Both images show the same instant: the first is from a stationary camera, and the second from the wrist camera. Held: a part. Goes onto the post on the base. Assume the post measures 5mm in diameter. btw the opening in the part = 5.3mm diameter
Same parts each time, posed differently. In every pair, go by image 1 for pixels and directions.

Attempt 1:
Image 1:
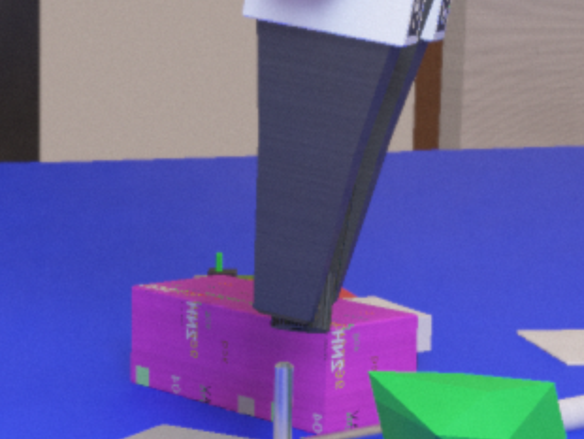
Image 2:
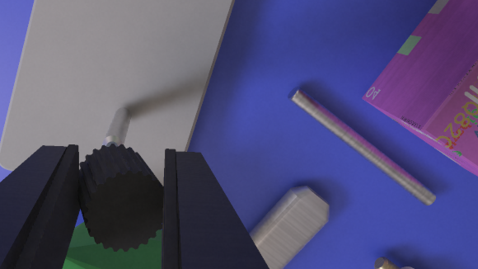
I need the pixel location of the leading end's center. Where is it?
[300, 329]
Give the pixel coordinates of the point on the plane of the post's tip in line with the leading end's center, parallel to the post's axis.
[299, 363]

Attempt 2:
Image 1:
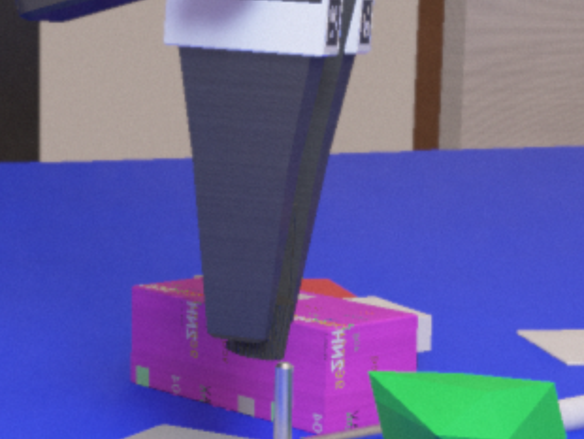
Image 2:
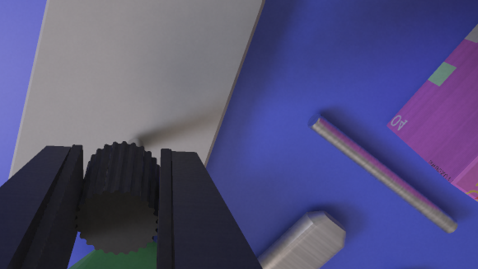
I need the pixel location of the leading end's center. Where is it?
[254, 352]
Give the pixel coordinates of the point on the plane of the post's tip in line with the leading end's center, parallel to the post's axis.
[254, 360]
